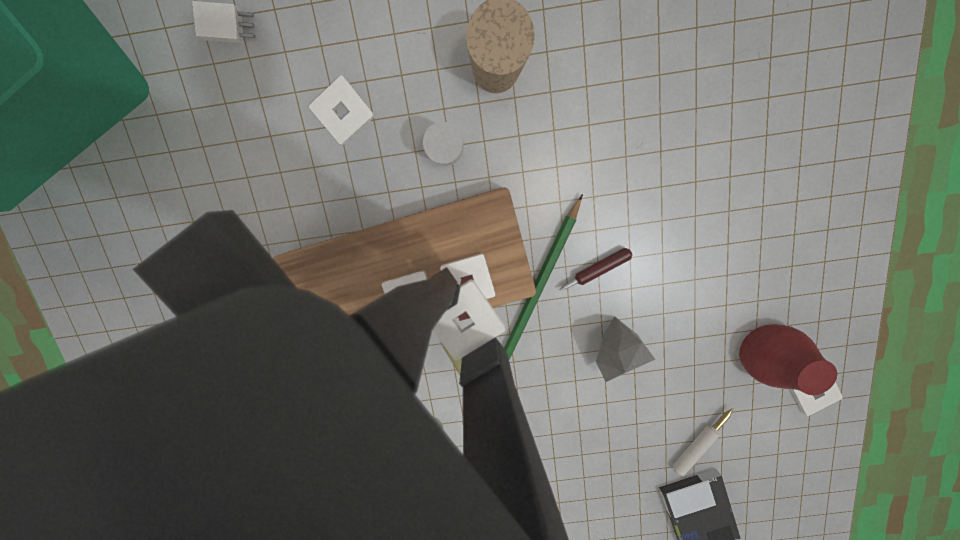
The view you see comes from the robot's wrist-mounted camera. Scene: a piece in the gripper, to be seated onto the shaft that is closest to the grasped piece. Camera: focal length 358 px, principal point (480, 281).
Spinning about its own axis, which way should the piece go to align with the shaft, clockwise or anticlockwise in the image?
It should go clockwise.

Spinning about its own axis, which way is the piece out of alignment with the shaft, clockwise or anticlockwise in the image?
It's out anticlockwise.

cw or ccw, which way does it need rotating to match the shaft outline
cw

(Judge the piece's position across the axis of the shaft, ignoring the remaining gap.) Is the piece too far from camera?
Yes

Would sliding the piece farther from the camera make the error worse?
Yes

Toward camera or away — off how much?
2 mm away from the camera.
